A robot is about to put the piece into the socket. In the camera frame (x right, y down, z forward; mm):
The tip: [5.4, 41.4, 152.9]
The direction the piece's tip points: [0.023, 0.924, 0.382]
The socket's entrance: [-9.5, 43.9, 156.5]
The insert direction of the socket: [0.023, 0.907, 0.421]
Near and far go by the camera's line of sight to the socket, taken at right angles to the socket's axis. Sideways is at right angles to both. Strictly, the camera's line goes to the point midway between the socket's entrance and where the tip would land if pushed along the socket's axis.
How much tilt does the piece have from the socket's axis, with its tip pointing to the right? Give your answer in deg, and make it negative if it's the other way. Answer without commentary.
0

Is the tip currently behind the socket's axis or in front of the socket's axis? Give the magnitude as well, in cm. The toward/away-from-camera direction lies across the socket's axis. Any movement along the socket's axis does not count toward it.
In front, 0.27 cm

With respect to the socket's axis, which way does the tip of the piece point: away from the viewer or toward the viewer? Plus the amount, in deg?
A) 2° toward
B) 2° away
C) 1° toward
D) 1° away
A

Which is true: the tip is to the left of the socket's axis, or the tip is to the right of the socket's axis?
Right
